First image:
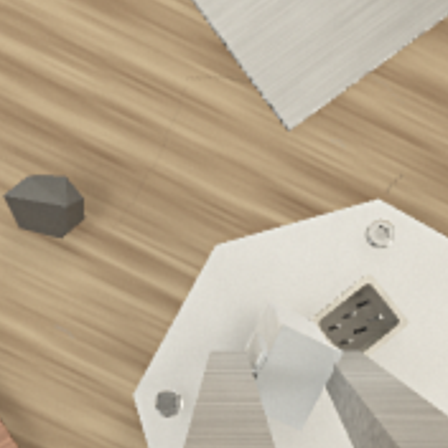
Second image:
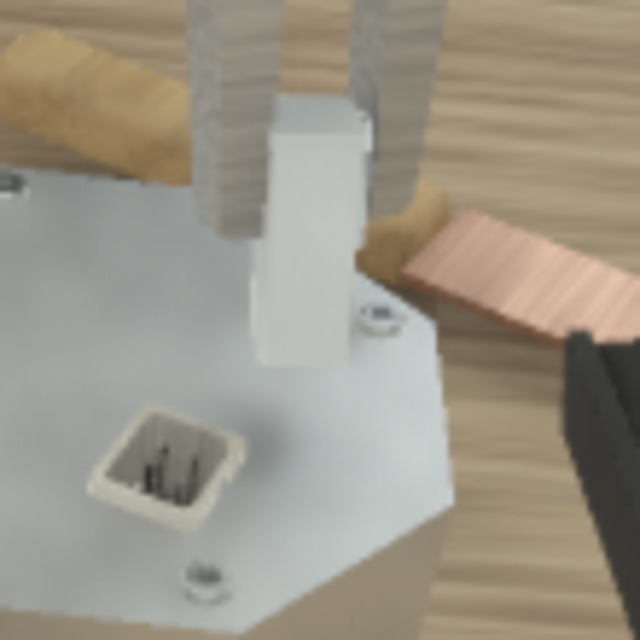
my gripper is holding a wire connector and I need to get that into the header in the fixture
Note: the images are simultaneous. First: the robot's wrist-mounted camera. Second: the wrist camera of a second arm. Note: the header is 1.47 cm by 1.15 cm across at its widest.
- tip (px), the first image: (277, 342)
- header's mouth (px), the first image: (359, 322)
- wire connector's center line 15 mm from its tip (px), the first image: (284, 359)
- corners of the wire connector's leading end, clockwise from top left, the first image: (269, 300), (317, 323), (285, 383), (238, 361)
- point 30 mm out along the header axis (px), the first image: (398, 309)
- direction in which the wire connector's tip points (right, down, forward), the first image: [0.01, -0.26, 0.96]
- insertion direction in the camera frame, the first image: [-0.04, 0.01, 1.00]
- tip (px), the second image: (297, 345)
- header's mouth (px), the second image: (170, 459)
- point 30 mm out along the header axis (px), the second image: (201, 256)
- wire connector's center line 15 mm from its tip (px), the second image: (304, 229)
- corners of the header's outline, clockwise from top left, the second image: (152, 410), (236, 442), (189, 510), (101, 477)
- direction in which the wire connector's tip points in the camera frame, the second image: [-0.02, 0.90, 0.43]
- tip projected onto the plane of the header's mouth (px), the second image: (286, 402)
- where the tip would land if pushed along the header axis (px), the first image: (271, 344)
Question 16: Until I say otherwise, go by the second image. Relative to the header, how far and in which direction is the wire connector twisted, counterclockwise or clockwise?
It's twisted 26.1° counterclockwise.
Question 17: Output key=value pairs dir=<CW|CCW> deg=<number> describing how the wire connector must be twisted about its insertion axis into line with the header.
dir=CW deg=26.1
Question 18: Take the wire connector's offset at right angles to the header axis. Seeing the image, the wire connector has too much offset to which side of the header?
The right
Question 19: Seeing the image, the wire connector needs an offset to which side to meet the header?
The left
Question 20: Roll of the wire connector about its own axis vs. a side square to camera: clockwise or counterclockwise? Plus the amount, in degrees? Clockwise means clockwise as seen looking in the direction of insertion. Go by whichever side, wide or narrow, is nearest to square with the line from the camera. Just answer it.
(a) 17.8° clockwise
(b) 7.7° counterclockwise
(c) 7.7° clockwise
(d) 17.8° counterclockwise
b
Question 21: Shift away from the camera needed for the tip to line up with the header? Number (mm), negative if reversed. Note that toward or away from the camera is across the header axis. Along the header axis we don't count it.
-14.8
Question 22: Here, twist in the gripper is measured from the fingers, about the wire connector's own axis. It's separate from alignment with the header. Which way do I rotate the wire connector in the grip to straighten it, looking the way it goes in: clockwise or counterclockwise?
counterclockwise
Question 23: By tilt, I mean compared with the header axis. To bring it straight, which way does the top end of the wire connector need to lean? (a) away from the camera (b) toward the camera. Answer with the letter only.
b
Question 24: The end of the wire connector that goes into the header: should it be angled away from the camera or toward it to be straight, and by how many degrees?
Away from the camera, 14.6°
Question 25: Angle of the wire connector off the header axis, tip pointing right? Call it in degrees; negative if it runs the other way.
6.5
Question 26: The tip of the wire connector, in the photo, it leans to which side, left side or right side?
right
